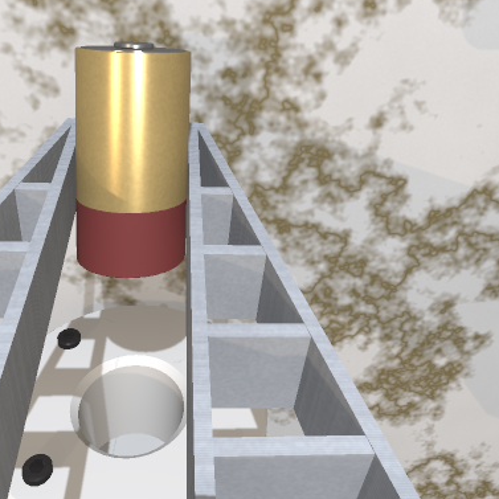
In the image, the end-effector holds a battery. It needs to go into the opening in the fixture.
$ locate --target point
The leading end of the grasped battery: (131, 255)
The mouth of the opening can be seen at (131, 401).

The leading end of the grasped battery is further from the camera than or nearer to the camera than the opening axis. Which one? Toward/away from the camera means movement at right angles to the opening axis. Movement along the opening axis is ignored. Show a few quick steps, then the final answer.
Tip at (131, 255), opening at (131, 401)
Gap along the axis ≈ 44.5 mm
Pushed straight in, it lands at (131, 386)
Its miss has a component of 14.8 px further from the camera
Scale that way ≈ 3.07 px/mm
Offset = 14.8 / 3.07 = 4.8 mm
So: further
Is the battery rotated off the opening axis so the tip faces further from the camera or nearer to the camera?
nearer
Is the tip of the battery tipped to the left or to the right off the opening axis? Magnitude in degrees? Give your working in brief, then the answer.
Tip at (131, 255)
50 mm back along its center line: (134, 48)
If it were straight, that would be at (131, 57)
The difference has a component of 3.1 px to the right
At about 4.68 px/mm, that's 3.1 / 4.68 = 0.7 mm
Its back end leans asin(0.7 / 50) = 1° that way, so its tip points to the left
So: left, 1°
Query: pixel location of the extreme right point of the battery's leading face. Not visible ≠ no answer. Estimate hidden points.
(184, 254)
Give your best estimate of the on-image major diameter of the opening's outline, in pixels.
107 px
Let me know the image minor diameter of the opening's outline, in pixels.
89 px
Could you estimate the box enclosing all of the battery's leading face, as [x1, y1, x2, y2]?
[76, 235, 184, 279]
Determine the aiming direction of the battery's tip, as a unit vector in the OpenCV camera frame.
[-0.04, 0.98, 0.19]
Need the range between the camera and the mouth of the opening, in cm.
16.8 cm
